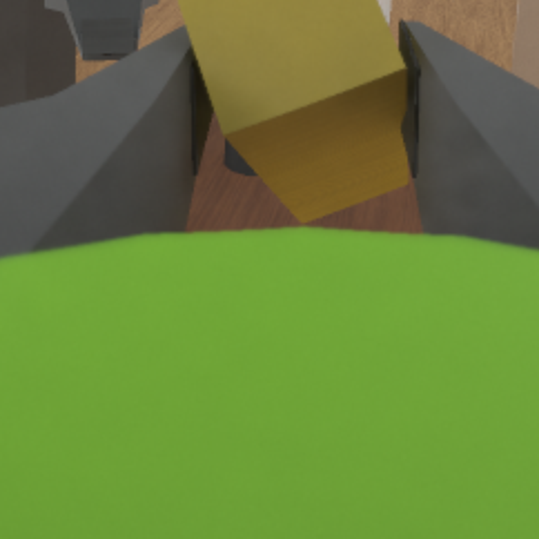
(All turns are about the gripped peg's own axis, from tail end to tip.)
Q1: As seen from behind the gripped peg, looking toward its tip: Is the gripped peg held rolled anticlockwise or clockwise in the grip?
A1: Anticlockwise
